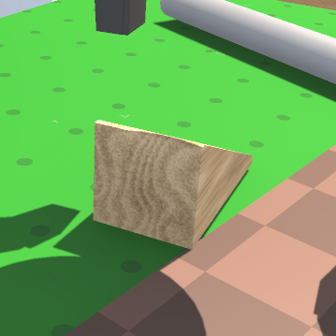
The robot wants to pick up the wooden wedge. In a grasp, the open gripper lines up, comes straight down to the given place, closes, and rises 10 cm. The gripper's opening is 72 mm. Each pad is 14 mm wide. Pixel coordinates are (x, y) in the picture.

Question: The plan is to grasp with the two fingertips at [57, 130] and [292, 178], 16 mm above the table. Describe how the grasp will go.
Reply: It's held firmly, and lifts cleanly.
